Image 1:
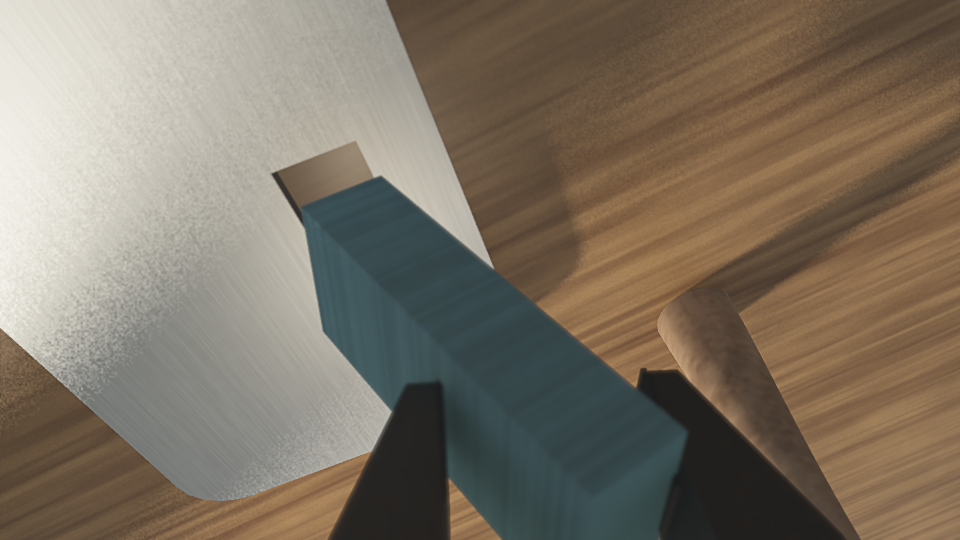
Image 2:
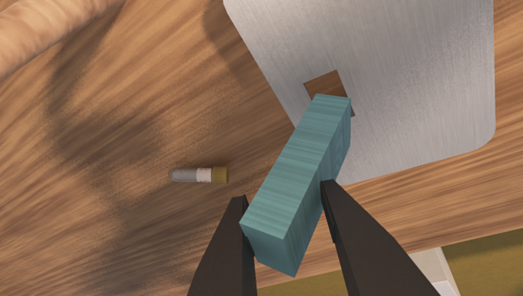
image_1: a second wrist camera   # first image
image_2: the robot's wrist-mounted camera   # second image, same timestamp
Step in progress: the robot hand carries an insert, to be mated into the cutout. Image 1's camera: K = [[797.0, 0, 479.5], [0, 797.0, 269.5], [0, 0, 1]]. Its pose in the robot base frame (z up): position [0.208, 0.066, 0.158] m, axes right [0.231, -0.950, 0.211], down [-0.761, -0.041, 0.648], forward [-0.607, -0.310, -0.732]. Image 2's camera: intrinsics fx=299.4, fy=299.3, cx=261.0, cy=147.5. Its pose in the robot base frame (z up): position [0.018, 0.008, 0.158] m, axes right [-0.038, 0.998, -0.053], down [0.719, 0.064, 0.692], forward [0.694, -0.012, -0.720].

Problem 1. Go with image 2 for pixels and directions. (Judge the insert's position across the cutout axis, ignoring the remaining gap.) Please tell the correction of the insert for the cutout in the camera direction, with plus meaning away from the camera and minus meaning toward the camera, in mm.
-2 mm
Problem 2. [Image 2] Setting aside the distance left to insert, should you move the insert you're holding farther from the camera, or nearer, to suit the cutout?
Nearer
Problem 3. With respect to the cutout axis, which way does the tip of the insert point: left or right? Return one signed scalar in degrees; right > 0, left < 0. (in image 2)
24.8
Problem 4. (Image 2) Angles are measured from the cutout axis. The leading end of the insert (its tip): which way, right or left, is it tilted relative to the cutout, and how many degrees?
Right, 24.8°
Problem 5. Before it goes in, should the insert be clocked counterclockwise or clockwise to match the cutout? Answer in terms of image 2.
counterclockwise
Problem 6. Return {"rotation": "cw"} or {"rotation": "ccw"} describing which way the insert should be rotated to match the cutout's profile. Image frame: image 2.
{"rotation": "ccw"}
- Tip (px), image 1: (350, 256)
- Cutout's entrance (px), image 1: (345, 216)
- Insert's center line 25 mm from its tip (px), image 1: (423, 328)
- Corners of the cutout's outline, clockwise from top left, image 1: (270, 173), (355, 140), (412, 254), (337, 282)
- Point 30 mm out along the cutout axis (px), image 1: (360, 315)
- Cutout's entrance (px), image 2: (330, 100)
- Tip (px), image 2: (334, 120)
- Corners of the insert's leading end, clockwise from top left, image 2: (316, 93), (351, 98), (350, 145), (320, 139)
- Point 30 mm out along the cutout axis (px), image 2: (337, 137)
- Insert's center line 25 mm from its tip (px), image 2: (316, 155)
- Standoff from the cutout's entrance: 15 mm
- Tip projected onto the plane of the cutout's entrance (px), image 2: (330, 102)
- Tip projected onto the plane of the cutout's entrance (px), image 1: (344, 209)
